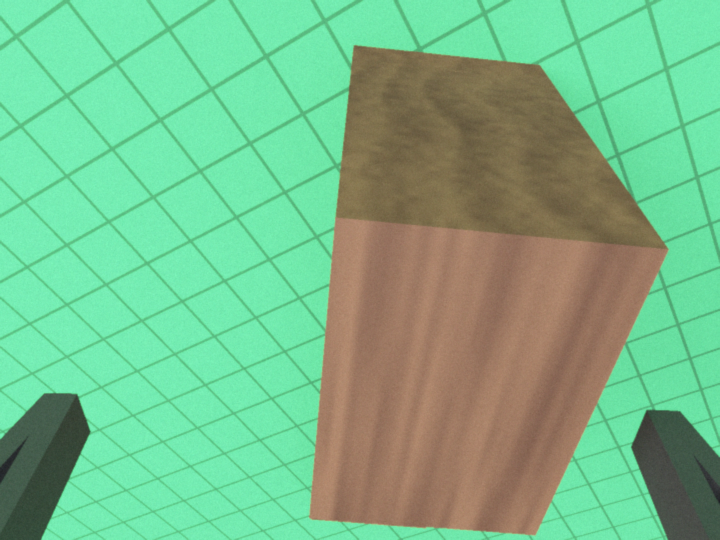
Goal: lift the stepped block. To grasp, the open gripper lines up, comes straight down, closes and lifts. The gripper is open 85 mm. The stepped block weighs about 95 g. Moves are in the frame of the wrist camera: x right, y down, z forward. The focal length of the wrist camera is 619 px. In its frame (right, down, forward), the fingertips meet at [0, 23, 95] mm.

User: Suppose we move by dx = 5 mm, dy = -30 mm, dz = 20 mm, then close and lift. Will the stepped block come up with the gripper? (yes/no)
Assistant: yes

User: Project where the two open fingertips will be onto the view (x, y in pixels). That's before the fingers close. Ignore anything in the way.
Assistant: [161, 228] and [619, 240]

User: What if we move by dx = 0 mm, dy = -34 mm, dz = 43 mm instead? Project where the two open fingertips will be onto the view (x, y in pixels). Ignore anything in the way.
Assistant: [170, 216] and [551, 226]
